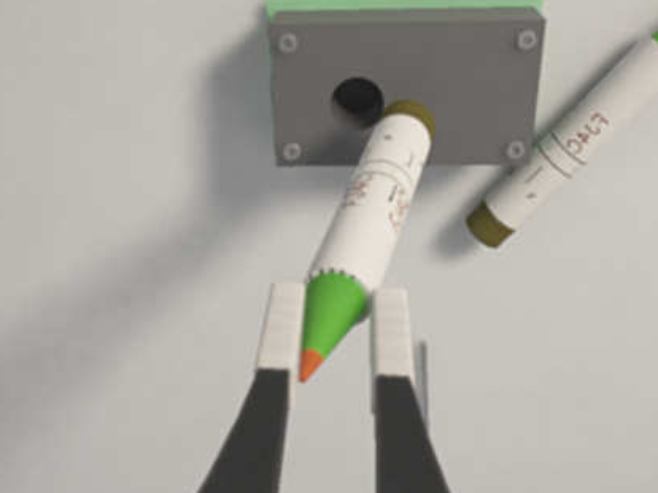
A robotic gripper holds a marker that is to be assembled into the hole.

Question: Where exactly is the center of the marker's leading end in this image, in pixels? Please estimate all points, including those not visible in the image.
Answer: (408, 124)
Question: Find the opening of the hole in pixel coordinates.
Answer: (357, 104)
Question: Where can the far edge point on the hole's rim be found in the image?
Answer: (359, 131)
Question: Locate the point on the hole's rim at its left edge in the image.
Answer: (330, 107)
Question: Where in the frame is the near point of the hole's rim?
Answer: (354, 77)
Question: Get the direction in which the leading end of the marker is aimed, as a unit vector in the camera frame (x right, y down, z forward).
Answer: [0.27, -0.63, 0.73]
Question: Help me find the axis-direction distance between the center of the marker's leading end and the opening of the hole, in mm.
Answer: 17.1
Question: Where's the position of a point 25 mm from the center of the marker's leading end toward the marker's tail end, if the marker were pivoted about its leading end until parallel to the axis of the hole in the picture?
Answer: (412, 151)
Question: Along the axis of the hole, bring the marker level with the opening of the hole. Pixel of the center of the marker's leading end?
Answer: (405, 108)
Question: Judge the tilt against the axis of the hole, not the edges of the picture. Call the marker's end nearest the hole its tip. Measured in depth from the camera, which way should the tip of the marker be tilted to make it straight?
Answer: Away from the camera
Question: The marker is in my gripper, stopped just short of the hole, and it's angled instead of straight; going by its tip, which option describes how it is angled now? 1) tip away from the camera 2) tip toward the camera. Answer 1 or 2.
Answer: 2
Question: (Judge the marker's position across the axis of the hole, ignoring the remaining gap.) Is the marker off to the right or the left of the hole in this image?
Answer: The right
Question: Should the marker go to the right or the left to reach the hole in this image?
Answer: The left
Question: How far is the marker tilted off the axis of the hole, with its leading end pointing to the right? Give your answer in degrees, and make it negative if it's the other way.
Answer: 14
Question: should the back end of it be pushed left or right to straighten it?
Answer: right
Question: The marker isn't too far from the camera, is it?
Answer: Yes, it is.
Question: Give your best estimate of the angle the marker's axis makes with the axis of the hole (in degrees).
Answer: 16
